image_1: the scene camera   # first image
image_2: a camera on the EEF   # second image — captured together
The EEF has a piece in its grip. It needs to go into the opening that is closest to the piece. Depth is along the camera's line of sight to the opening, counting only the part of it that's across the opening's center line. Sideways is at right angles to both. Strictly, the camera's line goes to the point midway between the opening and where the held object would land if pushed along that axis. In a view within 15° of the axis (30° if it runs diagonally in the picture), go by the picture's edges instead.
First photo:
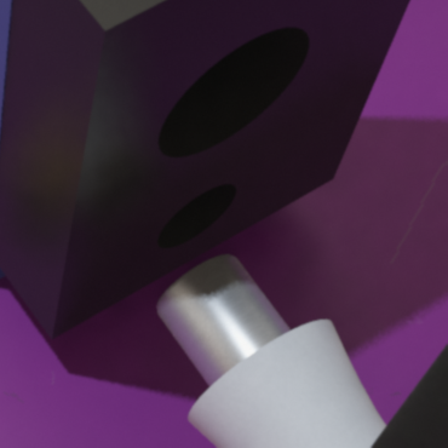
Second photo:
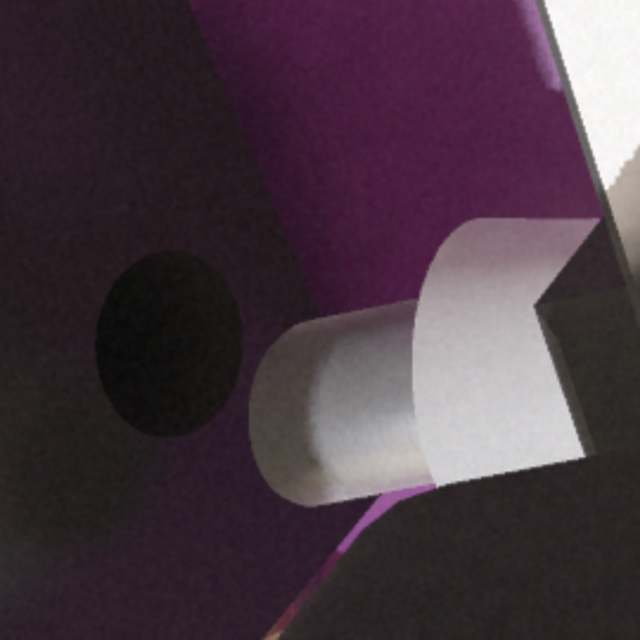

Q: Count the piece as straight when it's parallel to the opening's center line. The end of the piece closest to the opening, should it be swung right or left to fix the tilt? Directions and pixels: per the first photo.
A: It should be swung left.
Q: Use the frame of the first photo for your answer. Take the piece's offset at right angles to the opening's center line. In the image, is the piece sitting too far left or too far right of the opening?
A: Left
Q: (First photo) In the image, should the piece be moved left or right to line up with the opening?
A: Right
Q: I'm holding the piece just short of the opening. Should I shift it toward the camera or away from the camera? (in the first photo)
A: I should shift it away from the camera.
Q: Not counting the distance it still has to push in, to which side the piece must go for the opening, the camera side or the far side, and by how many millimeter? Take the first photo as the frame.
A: To the far side, 4.9 mm.
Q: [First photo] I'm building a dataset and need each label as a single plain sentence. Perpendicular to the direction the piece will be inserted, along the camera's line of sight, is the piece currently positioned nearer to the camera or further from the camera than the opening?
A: It is positioned nearer to the camera.
